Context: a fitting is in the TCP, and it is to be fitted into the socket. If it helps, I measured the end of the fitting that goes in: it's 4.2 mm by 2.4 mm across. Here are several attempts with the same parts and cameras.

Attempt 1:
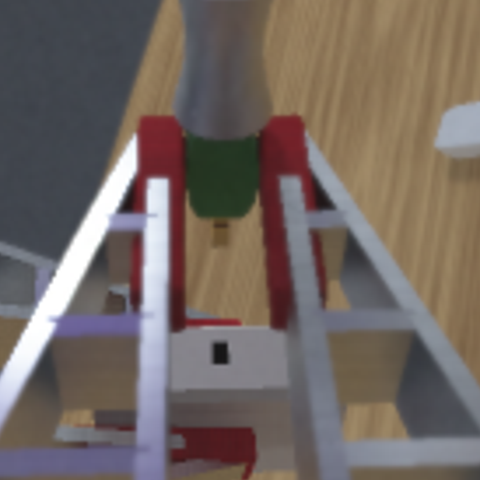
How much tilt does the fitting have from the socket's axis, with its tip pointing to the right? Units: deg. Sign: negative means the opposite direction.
0
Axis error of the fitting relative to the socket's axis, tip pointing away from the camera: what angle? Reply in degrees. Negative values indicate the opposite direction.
0
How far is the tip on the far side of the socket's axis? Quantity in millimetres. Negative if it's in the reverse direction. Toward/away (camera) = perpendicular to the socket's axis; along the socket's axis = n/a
+1.7
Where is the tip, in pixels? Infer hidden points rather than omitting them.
(219,237)
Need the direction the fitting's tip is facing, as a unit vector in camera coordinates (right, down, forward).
[-0.03, 0.72, 0.70]

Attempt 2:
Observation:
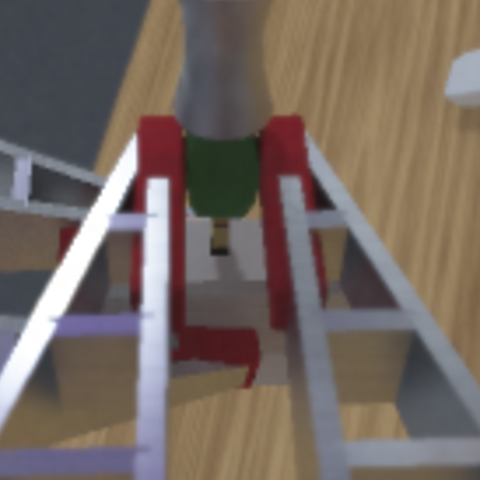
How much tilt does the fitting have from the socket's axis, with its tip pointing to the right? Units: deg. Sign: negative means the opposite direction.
0
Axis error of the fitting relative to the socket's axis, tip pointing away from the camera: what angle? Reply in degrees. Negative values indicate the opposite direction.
0
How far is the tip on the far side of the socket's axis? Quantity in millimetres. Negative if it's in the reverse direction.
0.0
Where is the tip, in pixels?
(219,237)
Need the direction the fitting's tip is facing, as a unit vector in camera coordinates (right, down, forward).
[-0.03, 0.72, 0.70]

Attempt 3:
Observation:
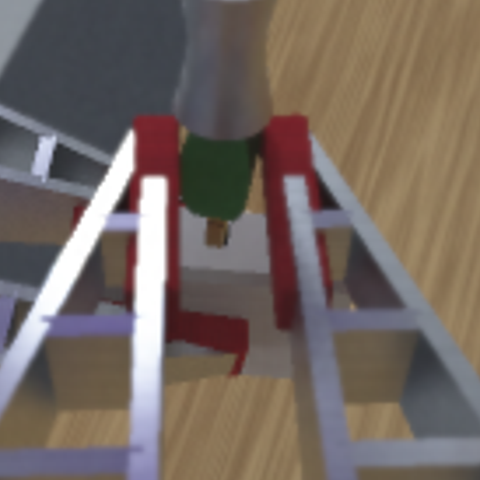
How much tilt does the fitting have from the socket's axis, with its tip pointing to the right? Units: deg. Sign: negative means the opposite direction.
-1
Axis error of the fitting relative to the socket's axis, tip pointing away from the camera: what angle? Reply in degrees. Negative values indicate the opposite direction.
0
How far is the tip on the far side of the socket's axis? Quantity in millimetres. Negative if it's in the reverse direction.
-4.0
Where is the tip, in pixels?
(216,236)
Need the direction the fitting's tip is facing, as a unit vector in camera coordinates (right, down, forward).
[-0.05, 0.72, 0.70]

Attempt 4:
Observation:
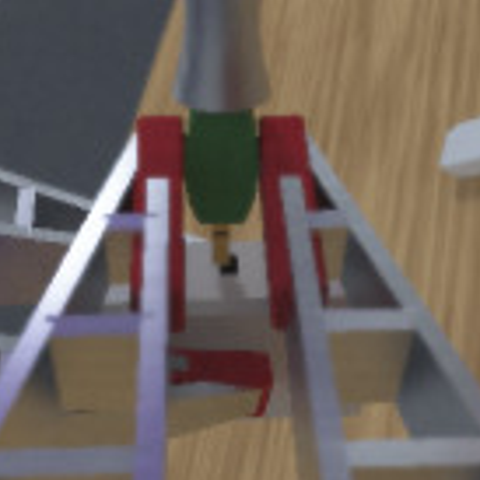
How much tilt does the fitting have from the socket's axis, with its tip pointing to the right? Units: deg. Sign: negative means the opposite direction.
+1
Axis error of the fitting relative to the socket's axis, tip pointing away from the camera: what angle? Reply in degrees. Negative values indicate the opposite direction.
-10
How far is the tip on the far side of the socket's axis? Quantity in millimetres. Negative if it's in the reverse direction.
-1.2
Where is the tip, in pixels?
(220,257)
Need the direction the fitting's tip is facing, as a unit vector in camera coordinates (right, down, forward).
[-0.01, 0.89, 0.46]

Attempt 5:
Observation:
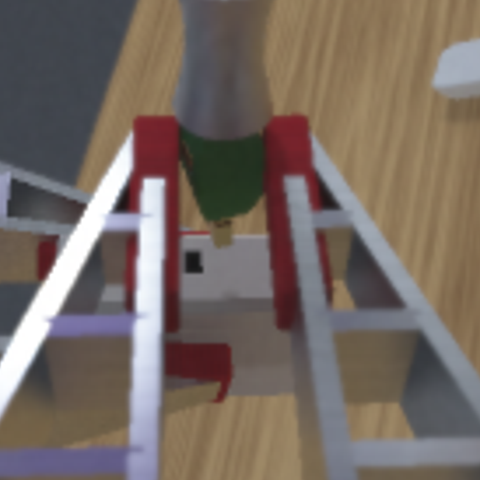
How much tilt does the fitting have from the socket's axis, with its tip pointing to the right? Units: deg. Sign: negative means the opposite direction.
0
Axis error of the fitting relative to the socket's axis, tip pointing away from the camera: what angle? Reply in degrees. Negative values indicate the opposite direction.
-2
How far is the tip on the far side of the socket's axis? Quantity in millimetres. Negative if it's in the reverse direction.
+0.2
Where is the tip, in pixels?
(219,237)
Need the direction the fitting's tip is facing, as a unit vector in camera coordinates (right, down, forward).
[-0.03, 0.72, 0.70]

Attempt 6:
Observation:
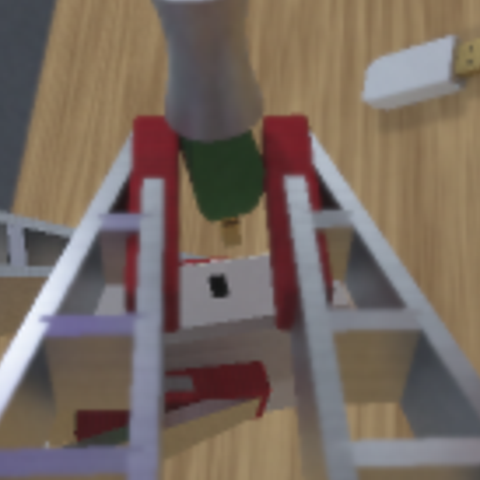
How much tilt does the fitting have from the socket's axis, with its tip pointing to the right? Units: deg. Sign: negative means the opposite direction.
+6
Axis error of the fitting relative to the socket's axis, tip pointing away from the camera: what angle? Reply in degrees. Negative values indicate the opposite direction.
+1
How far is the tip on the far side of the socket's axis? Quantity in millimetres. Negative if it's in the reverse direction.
-0.5
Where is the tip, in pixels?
(230,236)
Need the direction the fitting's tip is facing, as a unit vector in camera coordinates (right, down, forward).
[0.08, 0.71, 0.70]

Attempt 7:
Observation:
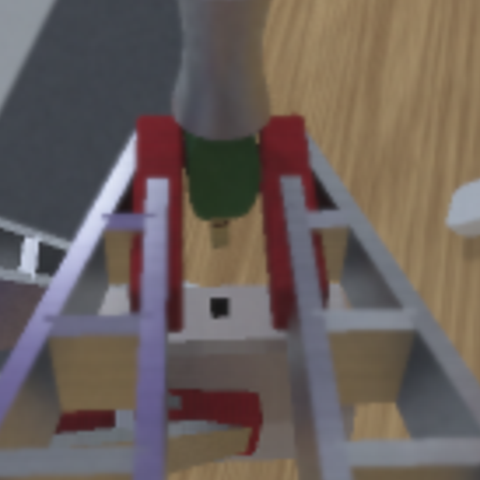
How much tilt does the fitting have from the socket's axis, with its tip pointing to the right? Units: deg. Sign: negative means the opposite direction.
-1
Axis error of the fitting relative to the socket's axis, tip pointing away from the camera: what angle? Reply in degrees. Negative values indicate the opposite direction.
+11
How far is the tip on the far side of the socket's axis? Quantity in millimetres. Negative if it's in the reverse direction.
+2.1
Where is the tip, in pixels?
(218,237)
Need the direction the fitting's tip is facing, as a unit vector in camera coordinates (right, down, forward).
[-0.03, 0.72, 0.70]

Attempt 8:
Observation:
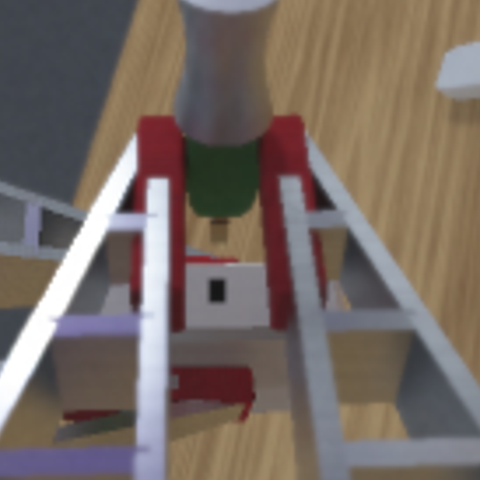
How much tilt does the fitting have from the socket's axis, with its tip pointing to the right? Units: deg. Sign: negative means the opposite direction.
0
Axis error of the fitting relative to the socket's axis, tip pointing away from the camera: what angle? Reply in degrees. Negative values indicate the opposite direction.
0
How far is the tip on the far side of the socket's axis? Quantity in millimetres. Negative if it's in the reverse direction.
+0.1
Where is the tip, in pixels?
(218,231)
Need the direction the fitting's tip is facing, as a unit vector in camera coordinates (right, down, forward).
[-0.04, 0.67, 0.74]
